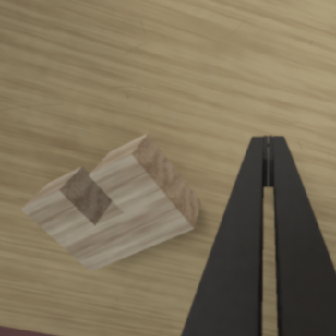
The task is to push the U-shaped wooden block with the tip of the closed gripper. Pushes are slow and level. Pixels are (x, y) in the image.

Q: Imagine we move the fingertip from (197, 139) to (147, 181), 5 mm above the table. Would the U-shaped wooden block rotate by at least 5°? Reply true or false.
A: false
